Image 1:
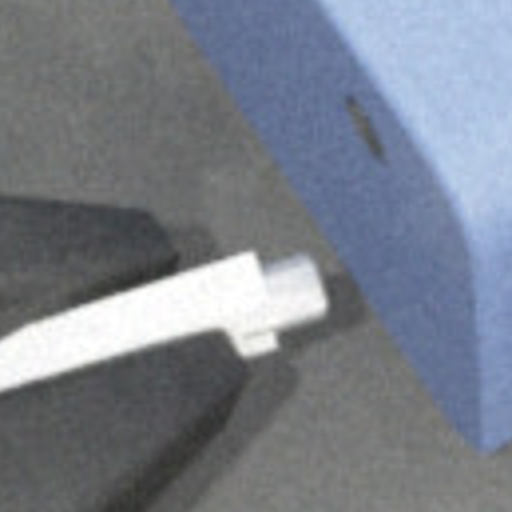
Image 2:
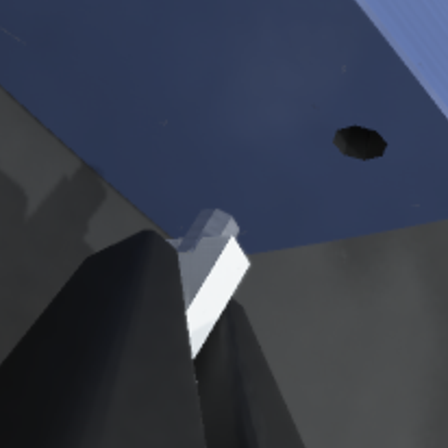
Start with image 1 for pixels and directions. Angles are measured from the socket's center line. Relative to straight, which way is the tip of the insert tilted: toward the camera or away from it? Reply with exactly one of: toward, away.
toward

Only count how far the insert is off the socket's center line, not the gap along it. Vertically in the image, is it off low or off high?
Low

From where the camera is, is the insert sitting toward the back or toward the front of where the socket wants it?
back

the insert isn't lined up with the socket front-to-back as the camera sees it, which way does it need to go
forward, toward the camera

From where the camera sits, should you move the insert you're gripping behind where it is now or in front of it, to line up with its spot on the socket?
In front

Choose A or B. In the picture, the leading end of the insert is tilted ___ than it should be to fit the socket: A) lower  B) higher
A
